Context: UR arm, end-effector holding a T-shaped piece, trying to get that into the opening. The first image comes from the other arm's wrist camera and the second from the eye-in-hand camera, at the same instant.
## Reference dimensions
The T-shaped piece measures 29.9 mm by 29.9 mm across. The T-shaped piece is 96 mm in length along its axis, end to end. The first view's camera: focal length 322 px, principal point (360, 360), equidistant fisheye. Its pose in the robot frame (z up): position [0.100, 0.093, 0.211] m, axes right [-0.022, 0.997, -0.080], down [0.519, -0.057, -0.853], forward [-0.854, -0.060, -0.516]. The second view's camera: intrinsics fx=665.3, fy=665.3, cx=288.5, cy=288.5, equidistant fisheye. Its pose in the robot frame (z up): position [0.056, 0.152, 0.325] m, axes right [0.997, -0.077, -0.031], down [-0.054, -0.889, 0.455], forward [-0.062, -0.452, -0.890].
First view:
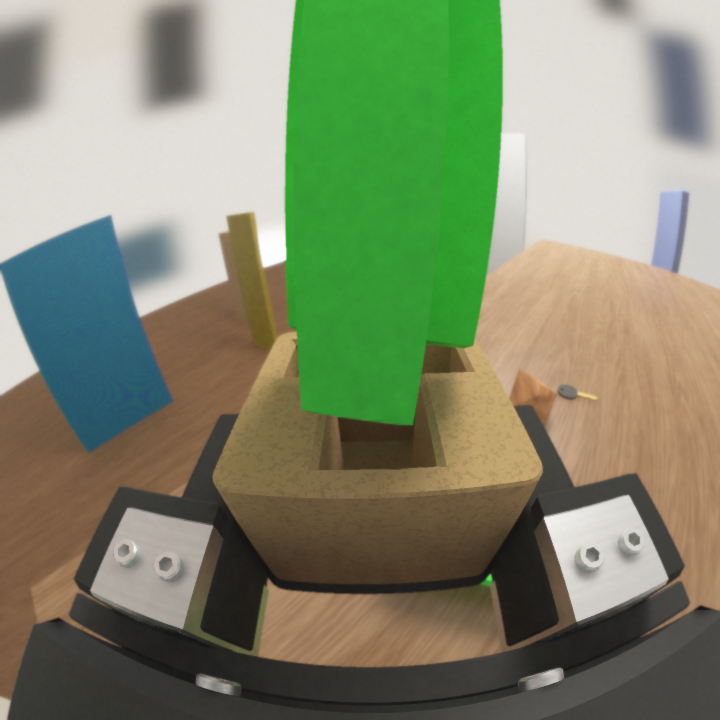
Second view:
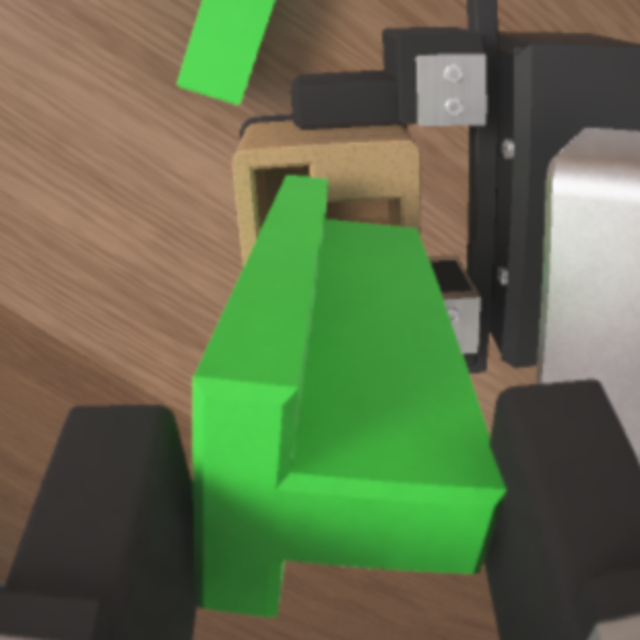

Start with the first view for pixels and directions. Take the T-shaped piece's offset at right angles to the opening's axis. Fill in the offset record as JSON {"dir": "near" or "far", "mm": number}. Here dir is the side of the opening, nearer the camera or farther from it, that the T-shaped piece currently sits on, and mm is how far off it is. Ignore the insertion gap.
{"dir": "near", "mm": 3.8}

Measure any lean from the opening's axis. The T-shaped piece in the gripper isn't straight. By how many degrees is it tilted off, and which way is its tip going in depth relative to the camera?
3°, tip toward the camera

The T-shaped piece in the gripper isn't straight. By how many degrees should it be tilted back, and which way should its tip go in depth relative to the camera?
3°, tip away from the camera

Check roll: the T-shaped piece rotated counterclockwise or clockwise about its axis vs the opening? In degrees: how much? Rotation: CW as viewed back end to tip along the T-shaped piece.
clockwise, 8°

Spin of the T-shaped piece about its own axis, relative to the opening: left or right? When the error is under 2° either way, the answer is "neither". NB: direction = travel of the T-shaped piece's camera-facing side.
left
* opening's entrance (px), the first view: (375, 385)
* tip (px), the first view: (374, 359)
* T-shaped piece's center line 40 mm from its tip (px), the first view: (390, 61)
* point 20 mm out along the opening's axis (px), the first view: (371, 264)
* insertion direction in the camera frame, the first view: [0.05, 0.85, 0.52]
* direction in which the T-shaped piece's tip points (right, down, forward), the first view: [-0.04, 0.88, 0.48]
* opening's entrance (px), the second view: (330, 233)
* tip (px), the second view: (348, 244)
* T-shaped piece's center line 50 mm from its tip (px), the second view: (347, 336)
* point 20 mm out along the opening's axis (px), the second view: (333, 267)
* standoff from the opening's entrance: 7.4 mm
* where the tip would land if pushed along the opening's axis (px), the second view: (346, 233)
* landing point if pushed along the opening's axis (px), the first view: (375, 399)

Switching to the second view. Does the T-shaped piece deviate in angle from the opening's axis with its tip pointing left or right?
right
